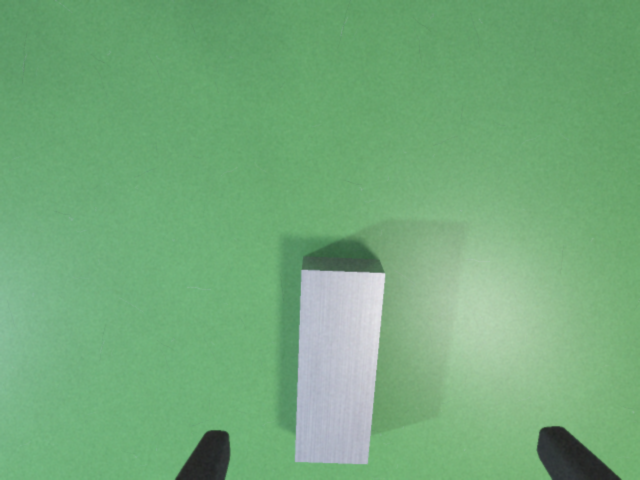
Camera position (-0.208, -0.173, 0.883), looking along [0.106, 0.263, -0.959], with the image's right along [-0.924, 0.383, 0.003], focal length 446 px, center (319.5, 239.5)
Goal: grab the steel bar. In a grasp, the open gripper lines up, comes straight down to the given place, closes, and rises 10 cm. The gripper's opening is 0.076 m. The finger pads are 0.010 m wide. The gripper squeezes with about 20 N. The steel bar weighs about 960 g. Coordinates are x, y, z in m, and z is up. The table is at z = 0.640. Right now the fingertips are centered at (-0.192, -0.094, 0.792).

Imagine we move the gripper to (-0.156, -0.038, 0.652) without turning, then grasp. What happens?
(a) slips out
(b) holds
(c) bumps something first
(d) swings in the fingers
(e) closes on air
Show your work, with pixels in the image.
Open fingertips: (261, 365) and (390, 364)
Their height above the table: 0.012 m
Way in: clear.
The fingers overlap it by 0.011 m from their tips.
Width at the pads: 0.043 m
Once gripped, the pads press on it head-on.
Weight: about 960 g
Center of mass: (336, 363), 0.001 m horizontally from the middle of where it's gripped
The pads can hold that.
Answer: b
